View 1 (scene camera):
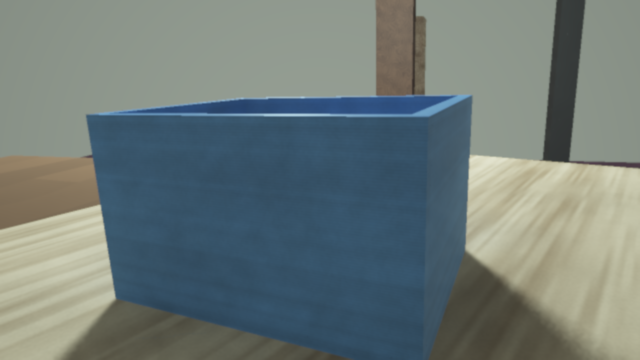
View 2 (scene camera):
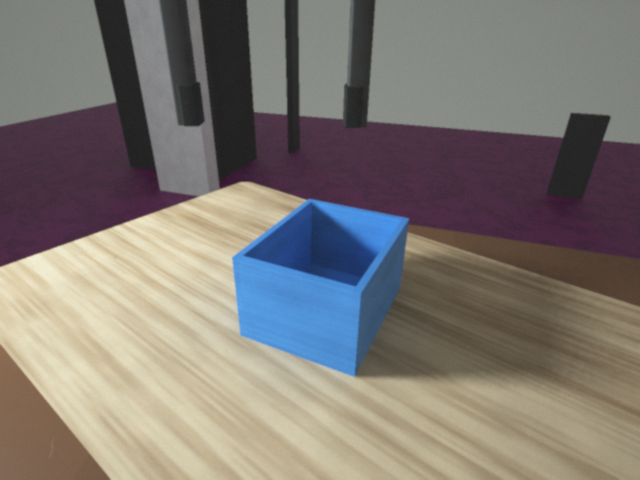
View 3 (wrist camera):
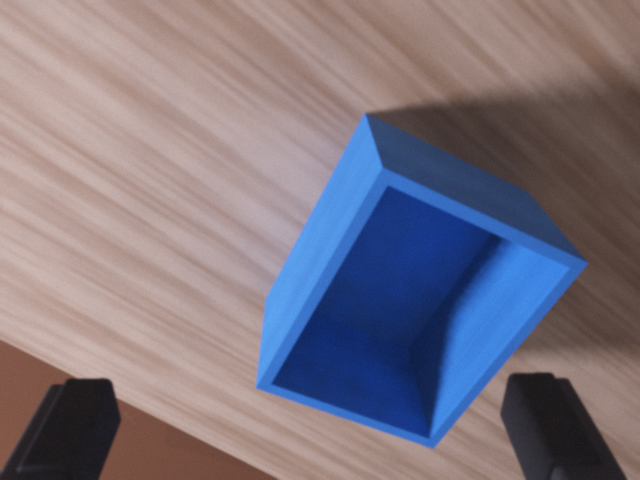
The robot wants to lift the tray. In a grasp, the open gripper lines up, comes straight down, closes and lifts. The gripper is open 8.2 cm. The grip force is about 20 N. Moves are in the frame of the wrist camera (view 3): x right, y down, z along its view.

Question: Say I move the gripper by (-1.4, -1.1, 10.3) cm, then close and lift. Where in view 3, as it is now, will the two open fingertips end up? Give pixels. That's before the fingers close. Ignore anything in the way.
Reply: (178, 297) and (384, 295)

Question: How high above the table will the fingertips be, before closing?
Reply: 1.8 cm

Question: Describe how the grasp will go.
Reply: It's held firmly, and lifts cleanly.

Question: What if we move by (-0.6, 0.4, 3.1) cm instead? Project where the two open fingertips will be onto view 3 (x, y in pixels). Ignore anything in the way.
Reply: (138, 380) and (443, 376)

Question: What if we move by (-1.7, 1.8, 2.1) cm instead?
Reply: (80, 447) and (407, 442)

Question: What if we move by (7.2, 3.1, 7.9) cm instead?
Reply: (403, 422) and (633, 419)

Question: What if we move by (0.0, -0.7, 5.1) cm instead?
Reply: (178, 329) and (448, 326)
